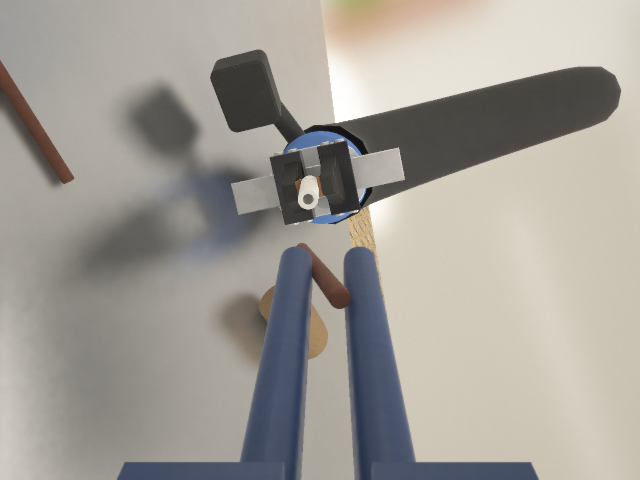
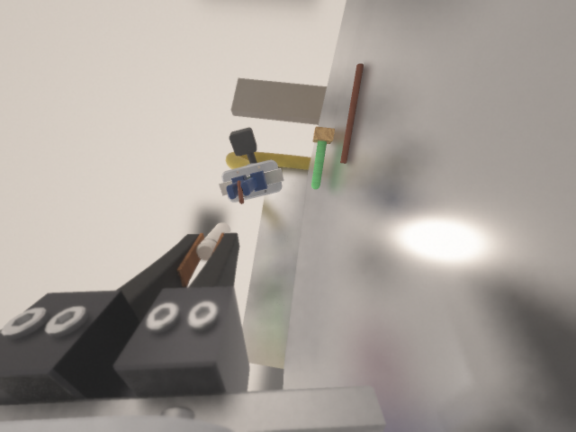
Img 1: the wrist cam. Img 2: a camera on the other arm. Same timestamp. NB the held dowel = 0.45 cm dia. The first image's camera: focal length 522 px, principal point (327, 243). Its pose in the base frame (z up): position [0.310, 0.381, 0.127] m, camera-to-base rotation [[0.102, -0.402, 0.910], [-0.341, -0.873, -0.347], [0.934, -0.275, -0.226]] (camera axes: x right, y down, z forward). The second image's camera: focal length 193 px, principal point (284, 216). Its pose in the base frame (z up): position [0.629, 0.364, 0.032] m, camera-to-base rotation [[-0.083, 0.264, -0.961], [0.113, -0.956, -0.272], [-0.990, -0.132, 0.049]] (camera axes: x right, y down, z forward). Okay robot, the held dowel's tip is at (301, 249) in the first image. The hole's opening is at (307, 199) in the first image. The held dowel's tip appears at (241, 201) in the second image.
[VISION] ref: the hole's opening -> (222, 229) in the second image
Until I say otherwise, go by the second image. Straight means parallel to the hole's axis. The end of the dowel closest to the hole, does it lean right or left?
It leans right.
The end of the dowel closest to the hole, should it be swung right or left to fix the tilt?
It should be swung left.
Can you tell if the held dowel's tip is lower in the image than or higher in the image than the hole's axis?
higher
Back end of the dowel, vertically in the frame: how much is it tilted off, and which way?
9°, up
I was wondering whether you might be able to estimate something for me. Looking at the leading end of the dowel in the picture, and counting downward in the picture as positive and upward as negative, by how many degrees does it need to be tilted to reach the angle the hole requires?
-9°
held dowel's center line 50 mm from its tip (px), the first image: (329, 284)
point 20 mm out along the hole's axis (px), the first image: (306, 213)
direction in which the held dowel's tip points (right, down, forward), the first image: [-0.17, -0.15, 0.97]
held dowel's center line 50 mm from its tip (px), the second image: (239, 185)
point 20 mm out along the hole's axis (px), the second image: (230, 219)
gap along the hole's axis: 65 mm
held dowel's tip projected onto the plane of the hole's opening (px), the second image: (221, 227)
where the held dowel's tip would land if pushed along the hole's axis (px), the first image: (308, 195)
